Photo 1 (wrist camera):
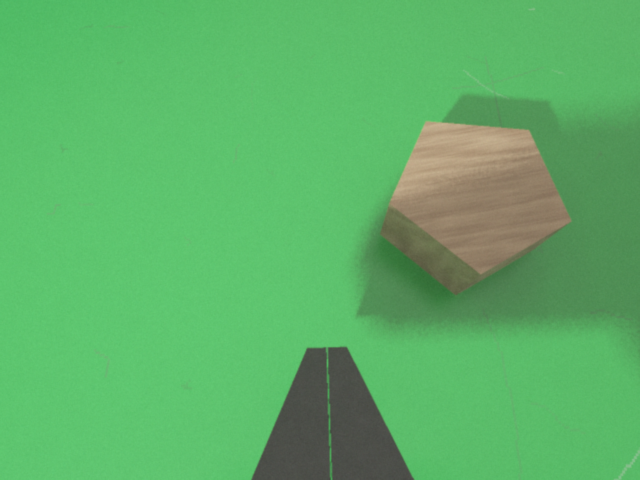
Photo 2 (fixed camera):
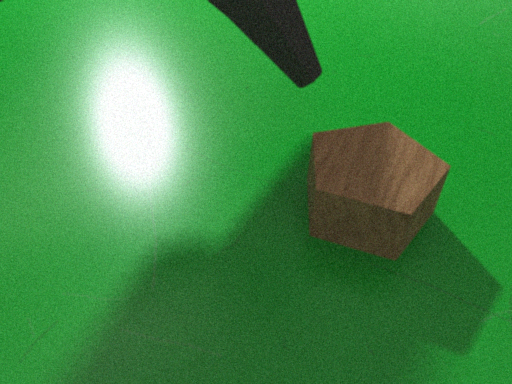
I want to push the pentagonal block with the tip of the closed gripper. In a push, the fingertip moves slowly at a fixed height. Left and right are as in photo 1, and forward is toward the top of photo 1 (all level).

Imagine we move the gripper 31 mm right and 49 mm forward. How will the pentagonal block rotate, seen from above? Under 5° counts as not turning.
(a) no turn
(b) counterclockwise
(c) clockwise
c
